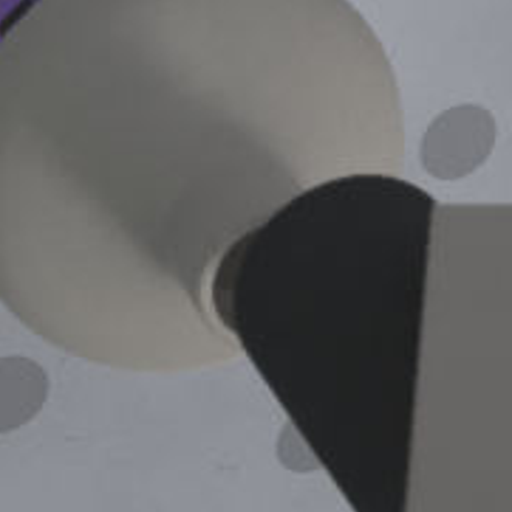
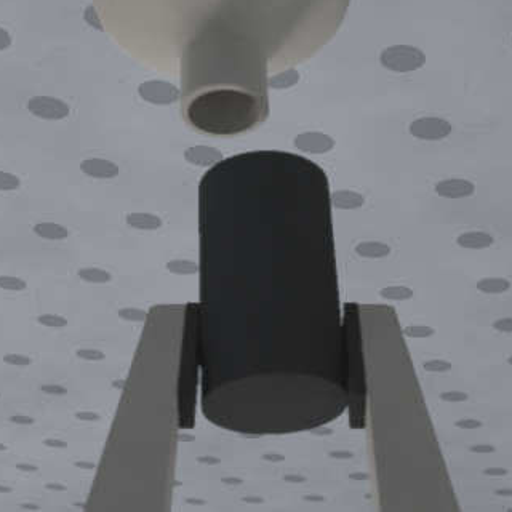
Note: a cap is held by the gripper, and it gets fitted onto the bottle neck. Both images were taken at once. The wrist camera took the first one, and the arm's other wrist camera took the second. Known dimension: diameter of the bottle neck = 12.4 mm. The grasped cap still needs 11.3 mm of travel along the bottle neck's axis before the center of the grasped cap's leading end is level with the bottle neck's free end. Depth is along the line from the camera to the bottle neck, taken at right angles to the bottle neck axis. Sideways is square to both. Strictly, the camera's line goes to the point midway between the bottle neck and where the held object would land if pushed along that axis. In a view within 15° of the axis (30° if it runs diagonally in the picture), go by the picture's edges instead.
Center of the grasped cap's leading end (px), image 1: (347, 284)
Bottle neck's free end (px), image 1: (275, 281)
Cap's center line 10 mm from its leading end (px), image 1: (401, 348)
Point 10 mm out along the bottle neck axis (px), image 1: (320, 342)
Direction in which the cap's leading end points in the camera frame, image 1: [-0.40, -0.32, 0.86]
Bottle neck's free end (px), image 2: (224, 112)
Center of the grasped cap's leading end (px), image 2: (263, 186)
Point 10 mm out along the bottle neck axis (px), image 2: (225, 172)
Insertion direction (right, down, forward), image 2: [-0.04, -0.77, 0.63]
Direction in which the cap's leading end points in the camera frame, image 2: [-0.05, -0.78, 0.62]
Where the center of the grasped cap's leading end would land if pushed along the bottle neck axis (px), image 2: (260, 119)
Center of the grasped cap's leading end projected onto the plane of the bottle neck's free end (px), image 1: (296, 219)
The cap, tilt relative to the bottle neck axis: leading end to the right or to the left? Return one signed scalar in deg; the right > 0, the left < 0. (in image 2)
0
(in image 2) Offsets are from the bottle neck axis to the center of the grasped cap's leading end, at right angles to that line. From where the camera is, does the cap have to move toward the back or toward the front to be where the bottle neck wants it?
front
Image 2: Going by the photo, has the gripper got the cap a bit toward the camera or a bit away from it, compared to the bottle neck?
A bit away from the camera, 2 mm.
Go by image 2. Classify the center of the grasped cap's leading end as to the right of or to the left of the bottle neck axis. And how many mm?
Right, 5 mm
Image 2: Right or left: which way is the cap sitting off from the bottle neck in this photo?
right
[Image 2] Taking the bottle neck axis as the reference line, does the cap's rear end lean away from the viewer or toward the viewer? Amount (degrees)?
Away, 1°
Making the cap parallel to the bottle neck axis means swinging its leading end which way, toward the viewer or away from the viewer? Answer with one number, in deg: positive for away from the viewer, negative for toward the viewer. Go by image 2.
1
